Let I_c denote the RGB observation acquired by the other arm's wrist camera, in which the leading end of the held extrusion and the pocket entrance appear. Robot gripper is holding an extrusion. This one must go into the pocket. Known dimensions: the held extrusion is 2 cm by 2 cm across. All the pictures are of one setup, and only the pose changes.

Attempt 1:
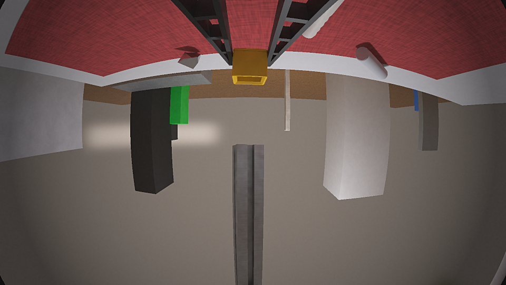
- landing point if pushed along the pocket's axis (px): (249, 77)

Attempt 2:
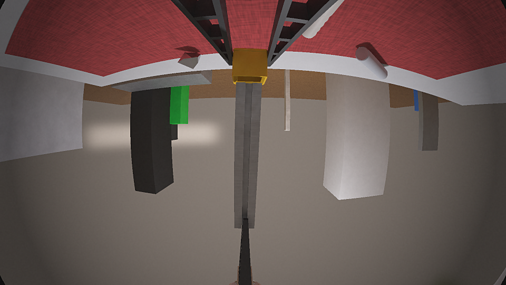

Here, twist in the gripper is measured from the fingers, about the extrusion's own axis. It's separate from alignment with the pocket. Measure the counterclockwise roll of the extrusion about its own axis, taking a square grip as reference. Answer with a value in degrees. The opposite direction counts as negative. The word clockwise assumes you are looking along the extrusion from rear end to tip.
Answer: 0
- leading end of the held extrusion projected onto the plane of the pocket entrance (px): (248, 80)

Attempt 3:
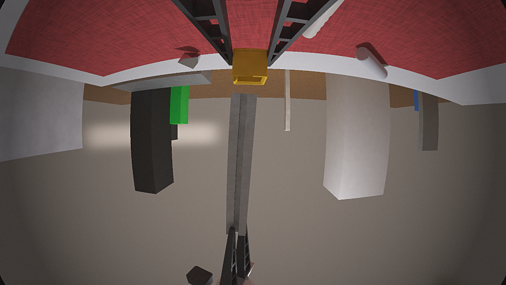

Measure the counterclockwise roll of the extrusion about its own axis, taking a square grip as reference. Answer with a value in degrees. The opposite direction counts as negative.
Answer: -21
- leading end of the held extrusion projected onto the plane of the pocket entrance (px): (245, 80)

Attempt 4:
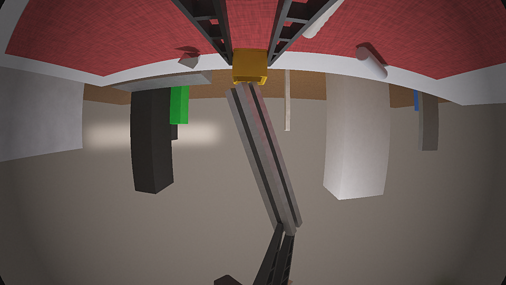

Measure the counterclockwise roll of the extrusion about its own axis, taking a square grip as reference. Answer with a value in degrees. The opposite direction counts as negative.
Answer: +3
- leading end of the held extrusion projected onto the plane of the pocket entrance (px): (241, 80)

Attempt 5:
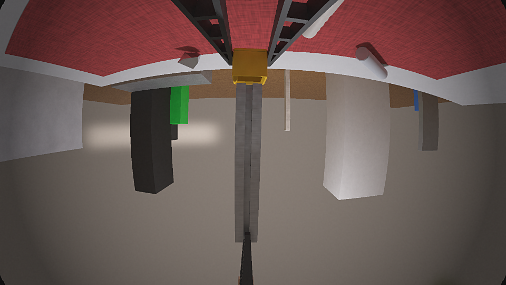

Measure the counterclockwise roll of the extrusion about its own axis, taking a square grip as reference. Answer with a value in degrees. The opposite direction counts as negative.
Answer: 0
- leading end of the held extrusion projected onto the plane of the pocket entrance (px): (249, 80)

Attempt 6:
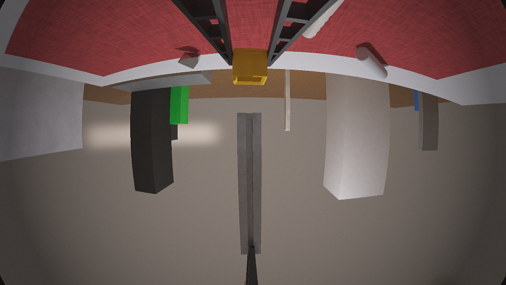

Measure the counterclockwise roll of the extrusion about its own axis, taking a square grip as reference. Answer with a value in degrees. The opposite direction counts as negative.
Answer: 0
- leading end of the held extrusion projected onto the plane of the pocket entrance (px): (249, 83)

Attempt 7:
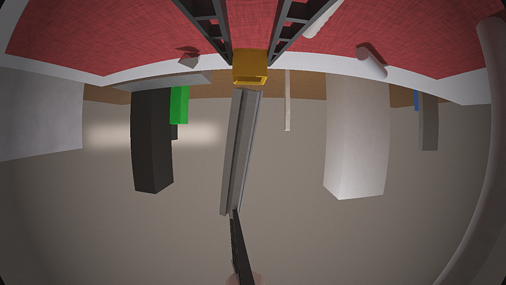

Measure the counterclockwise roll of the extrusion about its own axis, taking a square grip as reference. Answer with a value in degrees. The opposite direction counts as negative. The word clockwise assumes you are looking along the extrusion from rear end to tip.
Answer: +29
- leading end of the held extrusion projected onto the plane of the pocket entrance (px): (249, 80)

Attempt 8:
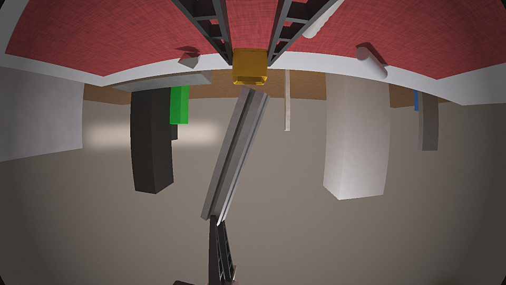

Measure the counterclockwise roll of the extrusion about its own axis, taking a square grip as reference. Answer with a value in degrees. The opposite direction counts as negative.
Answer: +13
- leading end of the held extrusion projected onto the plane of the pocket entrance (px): (257, 82)
